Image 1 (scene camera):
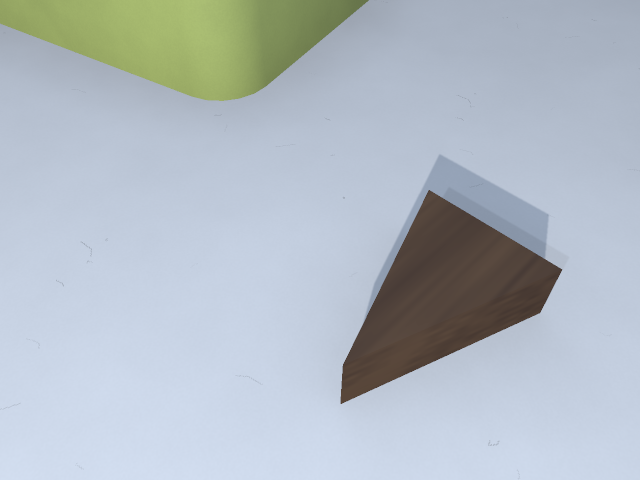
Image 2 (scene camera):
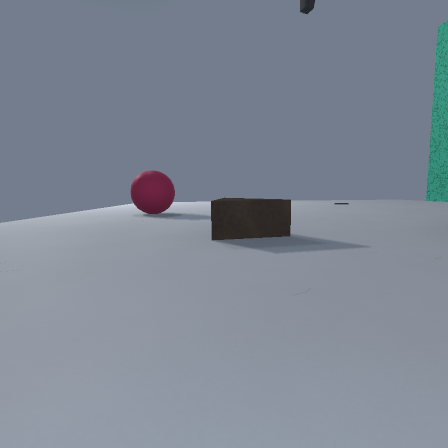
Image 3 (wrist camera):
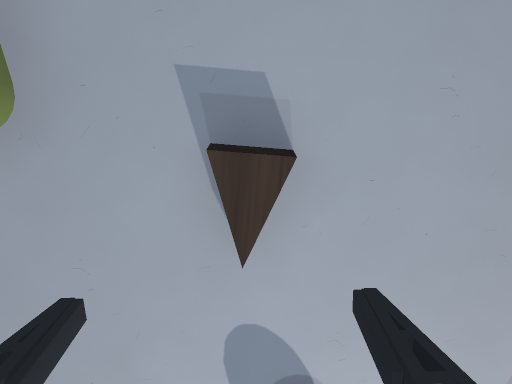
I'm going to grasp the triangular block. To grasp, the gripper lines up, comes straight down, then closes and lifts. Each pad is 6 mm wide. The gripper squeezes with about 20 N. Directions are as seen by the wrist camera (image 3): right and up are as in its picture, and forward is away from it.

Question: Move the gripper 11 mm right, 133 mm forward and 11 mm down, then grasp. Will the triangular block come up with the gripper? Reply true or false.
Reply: true

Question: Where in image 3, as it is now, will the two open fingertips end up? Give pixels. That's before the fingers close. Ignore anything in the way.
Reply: (201, 259) and (315, 256)

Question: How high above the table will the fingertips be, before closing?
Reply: 14 mm

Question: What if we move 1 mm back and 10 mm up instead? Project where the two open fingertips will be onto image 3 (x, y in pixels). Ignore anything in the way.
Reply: (84, 268) and (353, 259)

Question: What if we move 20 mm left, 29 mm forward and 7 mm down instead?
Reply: (62, 302) and (268, 295)

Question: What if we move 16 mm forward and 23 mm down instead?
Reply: (109, 372) and (339, 364)
